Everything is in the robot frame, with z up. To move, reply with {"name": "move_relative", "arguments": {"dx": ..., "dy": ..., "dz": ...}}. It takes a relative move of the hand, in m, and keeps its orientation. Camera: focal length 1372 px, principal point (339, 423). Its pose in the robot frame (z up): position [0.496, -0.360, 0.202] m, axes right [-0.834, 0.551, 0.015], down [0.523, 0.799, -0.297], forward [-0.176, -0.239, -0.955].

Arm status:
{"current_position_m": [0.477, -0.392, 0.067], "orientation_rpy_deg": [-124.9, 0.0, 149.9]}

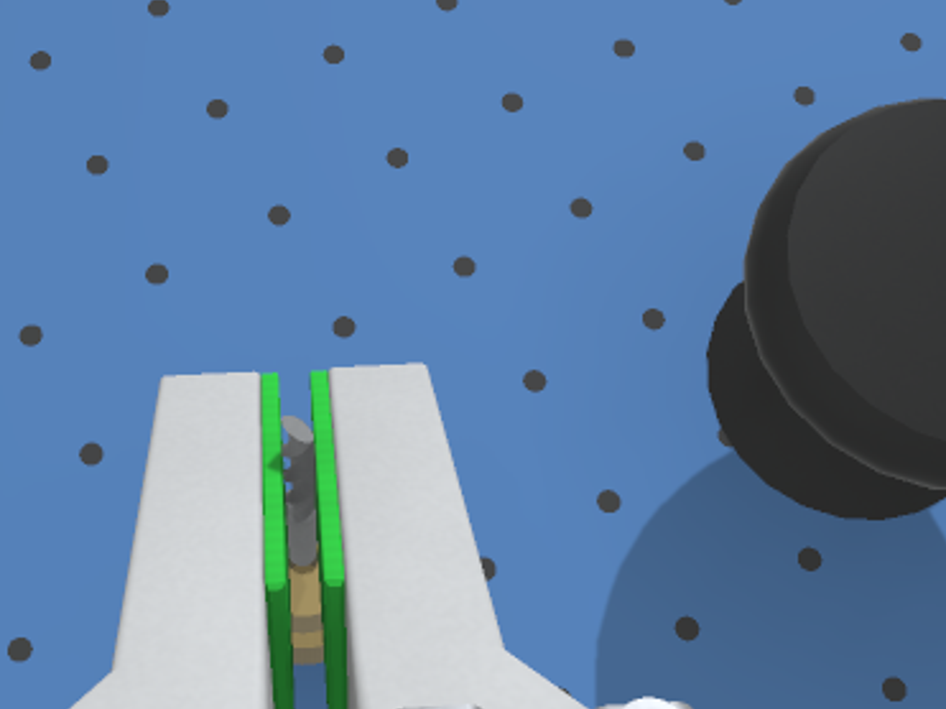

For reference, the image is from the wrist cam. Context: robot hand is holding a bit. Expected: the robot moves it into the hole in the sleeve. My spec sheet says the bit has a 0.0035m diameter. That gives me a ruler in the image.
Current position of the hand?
[0.477, -0.392, 0.067]
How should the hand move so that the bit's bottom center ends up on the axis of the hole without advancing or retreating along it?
{"name": "move_relative", "arguments": {"dx": 0.000, "dy": 0.000, "dz": 0.000}}
